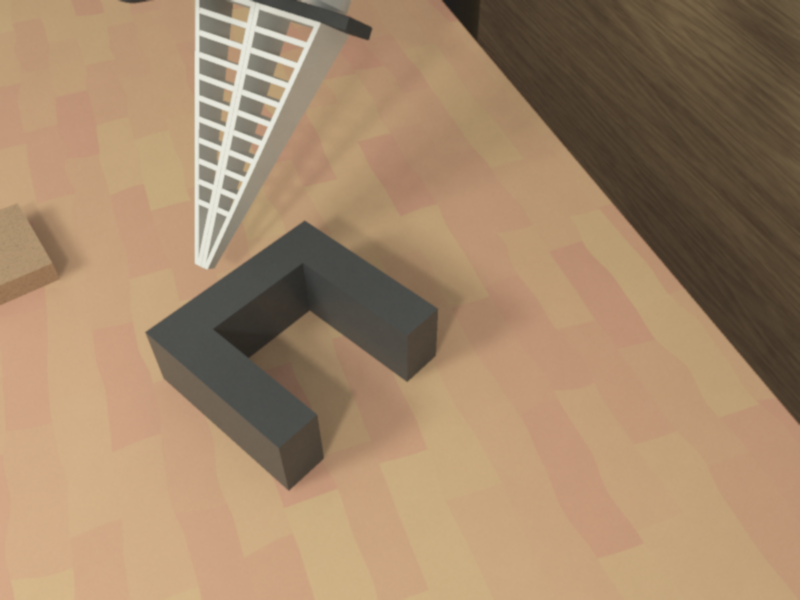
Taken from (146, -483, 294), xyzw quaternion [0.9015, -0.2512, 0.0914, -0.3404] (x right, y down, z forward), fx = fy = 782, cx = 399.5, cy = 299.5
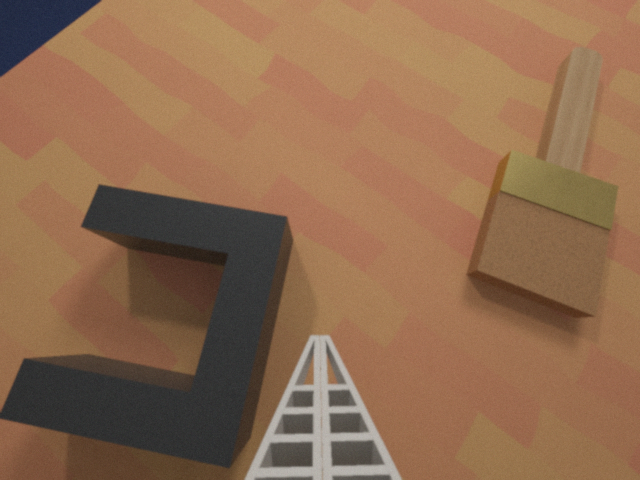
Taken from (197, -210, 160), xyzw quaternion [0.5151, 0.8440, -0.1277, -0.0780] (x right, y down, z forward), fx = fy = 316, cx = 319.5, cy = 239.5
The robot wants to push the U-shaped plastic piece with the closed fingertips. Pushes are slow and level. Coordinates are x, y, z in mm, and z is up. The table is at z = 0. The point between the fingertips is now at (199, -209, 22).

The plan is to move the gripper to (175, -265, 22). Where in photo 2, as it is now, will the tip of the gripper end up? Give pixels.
(235, 235)

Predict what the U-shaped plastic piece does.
It slides, and turns counterclockwise by about 25° (seen from above).
